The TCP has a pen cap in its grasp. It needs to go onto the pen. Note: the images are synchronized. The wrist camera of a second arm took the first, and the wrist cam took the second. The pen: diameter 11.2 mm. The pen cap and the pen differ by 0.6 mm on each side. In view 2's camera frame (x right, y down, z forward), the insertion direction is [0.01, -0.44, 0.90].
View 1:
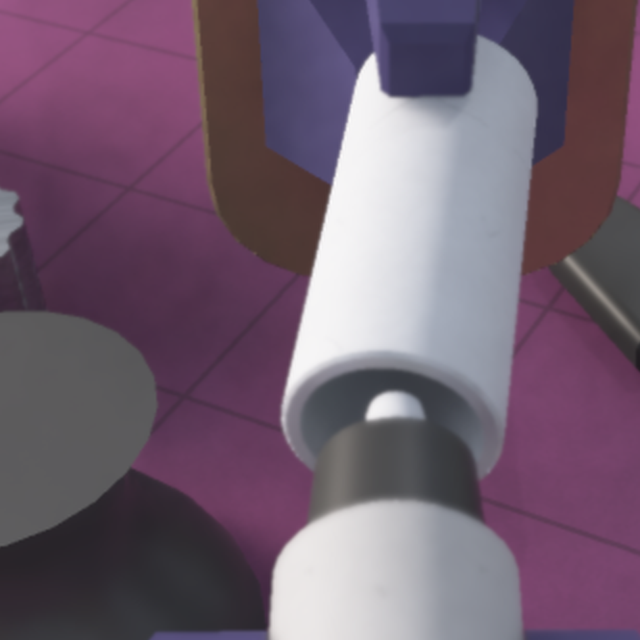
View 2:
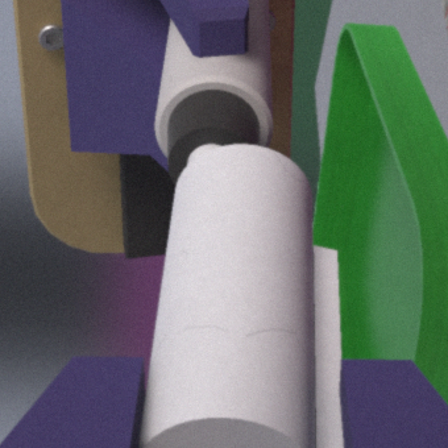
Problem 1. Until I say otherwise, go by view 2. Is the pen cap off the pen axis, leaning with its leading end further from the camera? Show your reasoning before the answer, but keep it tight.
If it were straight, the pen cap would be seen about 33° from end-on
It's seen about 40° from end-on
Its tail end leans 40 - 33 = 7° further from the camera, so its leading end points nearer to the camera
=> No

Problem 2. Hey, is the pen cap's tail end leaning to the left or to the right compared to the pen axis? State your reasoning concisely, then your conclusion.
Leading end at (243, 197)
30 mm back along its center line: (228, 420)
If it were straight, that would be at (241, 389)
The difference has a component of 11.7 px to the left
At about 11.69 px/mm, that's 11.7 / 11.69 = 1.0 mm
Its tail end leans asin(1.0 / 30) = 2° that way, so its leading end points to the right
=> Left

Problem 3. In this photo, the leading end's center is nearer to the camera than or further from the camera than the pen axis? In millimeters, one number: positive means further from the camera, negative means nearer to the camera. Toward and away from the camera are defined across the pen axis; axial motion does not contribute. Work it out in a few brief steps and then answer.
View 2: leading end at (243, 197), pen at (210, 191)
View 1: leading end at (391, 432), pen at (395, 411)
Let g be the gap along the axis, d the offset away from view 2's camera, and s the offset to the right in view 2
s ≈ 3.7 mm
In view 2 it looks 0.5 mm out along the axis: 0.54 g + 0.84 d - 0.02 s = 0.5
In view 1 it looks -1.4 mm out along the axis: 0.71 g + 0.02 d - 0.7 s = -1.4
Solving: g = 1.7 mm, d = -0.4 mm
=> -0.4
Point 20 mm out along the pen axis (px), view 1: (395, 214)
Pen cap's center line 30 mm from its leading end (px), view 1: (438, 148)
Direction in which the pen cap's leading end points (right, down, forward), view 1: [-0.11, 0.64, -0.76]
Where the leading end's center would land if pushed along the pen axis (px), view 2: (243, 189)
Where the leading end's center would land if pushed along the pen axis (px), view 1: (391, 450)

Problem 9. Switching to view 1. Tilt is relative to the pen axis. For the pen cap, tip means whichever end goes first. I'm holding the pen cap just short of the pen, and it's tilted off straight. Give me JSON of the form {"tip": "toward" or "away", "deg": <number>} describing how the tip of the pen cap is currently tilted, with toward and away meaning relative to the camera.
{"tip": "away", "deg": 2}

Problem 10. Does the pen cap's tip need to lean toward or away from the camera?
It needs to lean toward the camera.
